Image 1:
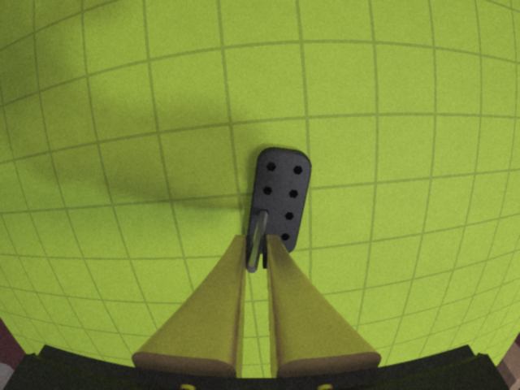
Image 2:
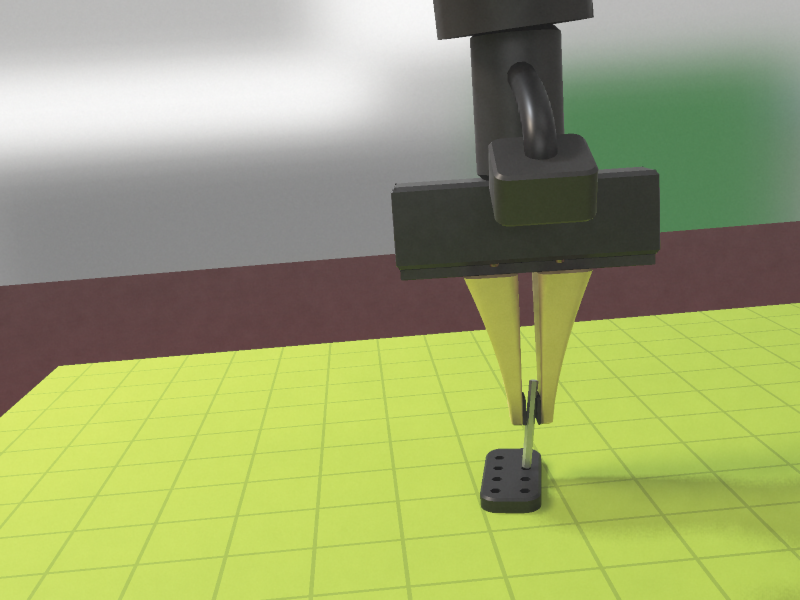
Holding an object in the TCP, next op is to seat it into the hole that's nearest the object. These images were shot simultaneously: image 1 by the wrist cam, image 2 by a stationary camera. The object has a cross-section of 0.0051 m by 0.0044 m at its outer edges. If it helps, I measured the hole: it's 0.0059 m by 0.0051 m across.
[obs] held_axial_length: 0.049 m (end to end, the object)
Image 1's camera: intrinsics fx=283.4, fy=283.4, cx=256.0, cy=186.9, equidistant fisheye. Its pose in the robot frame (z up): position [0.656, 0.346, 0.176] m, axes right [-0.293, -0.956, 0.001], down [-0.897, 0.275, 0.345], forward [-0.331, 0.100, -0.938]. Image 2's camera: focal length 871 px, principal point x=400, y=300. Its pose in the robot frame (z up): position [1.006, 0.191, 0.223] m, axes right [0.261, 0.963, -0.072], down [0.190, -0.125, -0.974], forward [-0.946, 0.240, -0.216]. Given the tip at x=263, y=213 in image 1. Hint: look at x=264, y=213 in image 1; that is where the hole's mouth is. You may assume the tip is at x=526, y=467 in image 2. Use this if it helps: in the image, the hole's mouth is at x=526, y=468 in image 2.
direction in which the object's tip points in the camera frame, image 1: [0.13, -0.43, 0.89]
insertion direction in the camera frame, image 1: [0.00, -0.35, 0.94]
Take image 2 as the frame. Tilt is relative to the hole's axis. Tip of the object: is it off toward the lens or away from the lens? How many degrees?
Toward the lens, 6°
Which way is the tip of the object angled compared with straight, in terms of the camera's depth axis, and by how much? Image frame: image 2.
Toward the camera, 6°
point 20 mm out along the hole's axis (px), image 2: x=524, y=434
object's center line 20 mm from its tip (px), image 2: x=529, y=432
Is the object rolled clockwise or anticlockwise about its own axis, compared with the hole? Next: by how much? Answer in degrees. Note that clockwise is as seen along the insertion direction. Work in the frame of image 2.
Unclear from this view: somewhere between 1° anticlockwise and 32° anticlockwise. I'd look again from closer, or from another side.
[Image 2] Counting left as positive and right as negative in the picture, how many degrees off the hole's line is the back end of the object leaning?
-7°
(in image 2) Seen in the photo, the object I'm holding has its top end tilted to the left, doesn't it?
No
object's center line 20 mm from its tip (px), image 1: x=259, y=233
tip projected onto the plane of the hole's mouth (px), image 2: x=526, y=468
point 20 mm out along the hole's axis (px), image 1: x=265, y=229
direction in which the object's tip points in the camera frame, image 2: [-0.07, 0.99, 0.12]
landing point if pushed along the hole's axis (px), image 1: x=263, y=213
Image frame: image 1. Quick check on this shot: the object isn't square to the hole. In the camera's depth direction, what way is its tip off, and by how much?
Toward the camera, 5°
